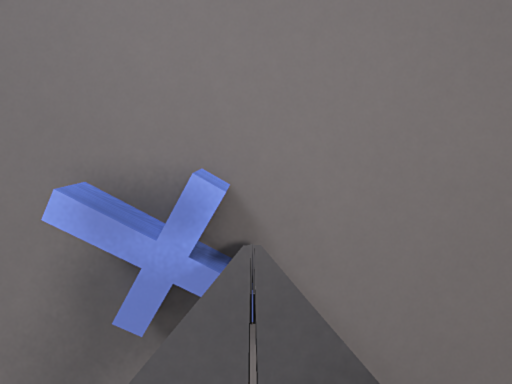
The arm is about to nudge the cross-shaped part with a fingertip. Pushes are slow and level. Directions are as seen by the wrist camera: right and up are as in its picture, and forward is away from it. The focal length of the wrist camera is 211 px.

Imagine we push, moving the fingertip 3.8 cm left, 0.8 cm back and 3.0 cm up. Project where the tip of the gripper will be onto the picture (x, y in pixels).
(171, 196)

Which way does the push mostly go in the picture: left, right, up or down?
left

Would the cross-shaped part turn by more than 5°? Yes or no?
Yes

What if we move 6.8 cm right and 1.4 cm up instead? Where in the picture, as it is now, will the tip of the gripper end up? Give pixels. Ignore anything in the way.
(384, 227)

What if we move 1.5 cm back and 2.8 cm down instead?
(251, 328)

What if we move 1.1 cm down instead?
(252, 276)
